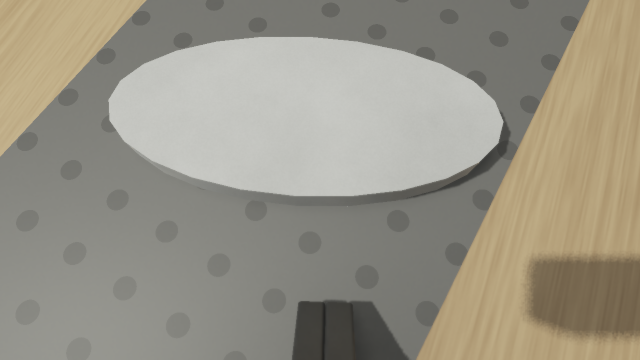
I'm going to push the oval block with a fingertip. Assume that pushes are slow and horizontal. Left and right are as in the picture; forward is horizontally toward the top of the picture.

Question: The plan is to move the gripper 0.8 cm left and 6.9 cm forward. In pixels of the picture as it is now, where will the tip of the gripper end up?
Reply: [306, 147]

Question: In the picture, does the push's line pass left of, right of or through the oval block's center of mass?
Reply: Through it

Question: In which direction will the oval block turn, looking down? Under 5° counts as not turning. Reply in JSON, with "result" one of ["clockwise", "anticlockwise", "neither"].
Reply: {"result": "neither"}
